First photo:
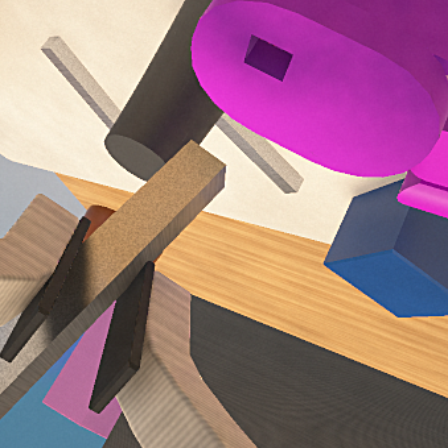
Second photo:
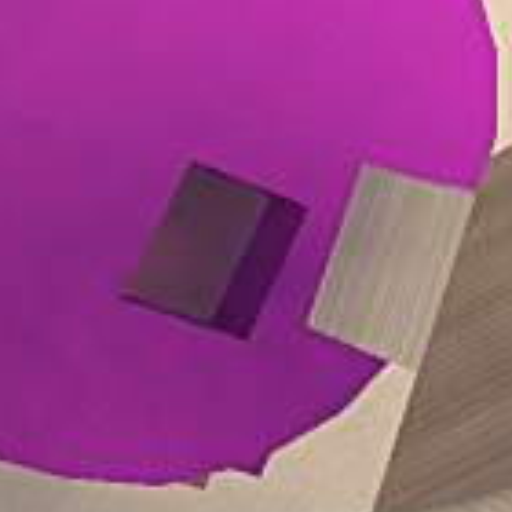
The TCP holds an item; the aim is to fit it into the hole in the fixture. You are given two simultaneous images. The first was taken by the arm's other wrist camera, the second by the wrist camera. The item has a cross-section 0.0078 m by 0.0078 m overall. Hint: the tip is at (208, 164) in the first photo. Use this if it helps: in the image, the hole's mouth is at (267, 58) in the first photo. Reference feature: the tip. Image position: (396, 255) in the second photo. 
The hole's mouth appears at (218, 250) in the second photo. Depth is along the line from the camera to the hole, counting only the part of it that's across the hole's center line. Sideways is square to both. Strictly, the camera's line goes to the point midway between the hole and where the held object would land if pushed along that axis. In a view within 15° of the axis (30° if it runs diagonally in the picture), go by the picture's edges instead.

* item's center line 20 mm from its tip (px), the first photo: (128, 243)
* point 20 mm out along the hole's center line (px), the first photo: (219, 138)
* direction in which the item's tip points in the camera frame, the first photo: [0.65, -0.66, 0.38]
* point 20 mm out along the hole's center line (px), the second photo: (346, 299)
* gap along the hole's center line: 24 mm
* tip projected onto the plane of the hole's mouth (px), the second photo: (235, 206)
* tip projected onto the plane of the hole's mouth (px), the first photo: (265, 68)
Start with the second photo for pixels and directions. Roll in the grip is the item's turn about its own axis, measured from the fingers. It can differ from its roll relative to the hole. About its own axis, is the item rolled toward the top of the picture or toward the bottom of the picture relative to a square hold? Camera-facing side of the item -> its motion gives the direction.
down
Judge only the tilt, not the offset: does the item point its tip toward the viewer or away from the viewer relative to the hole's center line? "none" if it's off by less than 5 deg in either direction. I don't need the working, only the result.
toward
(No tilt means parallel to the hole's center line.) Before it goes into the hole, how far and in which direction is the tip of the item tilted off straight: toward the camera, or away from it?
13° toward the camera
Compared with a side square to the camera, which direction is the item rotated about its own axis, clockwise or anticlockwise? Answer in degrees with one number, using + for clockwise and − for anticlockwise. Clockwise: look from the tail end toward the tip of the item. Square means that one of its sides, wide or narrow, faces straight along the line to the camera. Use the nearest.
-6
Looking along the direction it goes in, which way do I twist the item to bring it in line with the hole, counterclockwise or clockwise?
Twist it 8° clockwise.
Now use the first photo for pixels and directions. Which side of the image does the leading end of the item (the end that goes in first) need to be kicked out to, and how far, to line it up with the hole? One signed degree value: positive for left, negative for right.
13°
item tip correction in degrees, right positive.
-13
